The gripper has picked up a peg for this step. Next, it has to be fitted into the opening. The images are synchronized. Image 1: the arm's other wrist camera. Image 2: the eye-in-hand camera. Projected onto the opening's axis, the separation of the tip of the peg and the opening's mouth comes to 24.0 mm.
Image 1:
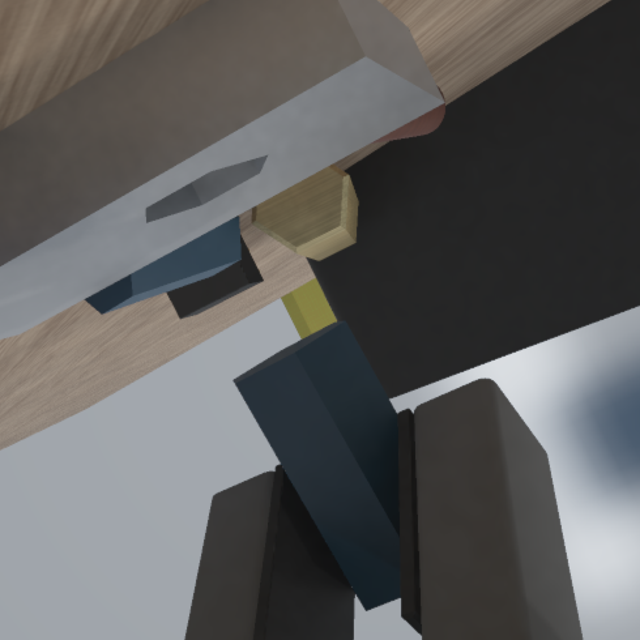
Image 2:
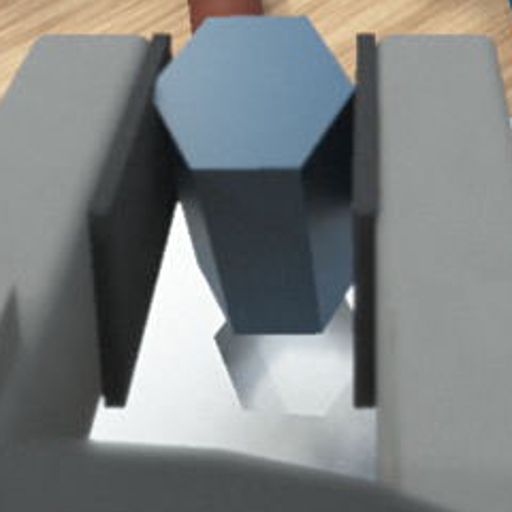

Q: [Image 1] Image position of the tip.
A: [287, 351]
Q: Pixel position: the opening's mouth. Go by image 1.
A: [206, 189]
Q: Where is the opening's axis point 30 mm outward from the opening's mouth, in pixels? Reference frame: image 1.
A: [306, 391]
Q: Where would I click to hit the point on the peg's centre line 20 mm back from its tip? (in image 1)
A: [359, 478]
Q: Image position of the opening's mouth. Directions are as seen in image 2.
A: [291, 342]
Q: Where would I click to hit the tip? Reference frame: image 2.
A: [281, 262]
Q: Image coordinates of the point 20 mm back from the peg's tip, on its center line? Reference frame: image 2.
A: [265, 169]
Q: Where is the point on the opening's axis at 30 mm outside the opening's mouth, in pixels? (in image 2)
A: [278, 242]
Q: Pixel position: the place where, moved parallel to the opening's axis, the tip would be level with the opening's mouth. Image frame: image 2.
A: [291, 340]
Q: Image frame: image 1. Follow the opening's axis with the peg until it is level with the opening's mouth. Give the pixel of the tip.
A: [206, 189]
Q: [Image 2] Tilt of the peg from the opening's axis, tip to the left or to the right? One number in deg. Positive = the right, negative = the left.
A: 1
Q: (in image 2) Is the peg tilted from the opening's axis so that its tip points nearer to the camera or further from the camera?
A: Nearer
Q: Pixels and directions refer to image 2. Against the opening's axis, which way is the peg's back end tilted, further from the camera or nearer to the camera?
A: Further
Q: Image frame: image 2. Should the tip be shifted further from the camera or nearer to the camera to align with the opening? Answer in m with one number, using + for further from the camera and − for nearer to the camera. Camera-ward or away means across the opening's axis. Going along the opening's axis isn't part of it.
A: -0.0002
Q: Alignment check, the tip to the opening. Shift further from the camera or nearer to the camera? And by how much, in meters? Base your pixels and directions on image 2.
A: 0.0002 m nearer
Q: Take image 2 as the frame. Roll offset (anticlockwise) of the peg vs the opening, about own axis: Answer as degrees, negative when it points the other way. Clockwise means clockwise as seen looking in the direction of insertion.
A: 4
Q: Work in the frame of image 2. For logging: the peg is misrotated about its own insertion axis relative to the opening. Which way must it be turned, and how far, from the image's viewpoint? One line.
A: clockwise 4 degrees
